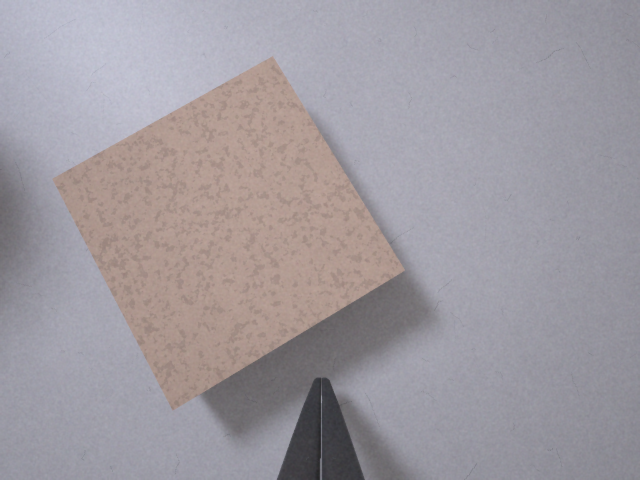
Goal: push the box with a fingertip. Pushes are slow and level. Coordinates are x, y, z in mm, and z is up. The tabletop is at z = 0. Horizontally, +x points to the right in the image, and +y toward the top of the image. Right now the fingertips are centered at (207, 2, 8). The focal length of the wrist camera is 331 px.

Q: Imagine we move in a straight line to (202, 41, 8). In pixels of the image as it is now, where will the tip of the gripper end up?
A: (310, 279)

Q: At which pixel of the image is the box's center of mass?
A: (233, 227)

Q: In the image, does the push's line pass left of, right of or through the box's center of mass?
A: Right of it

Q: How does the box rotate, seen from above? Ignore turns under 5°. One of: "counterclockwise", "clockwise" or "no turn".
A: counterclockwise
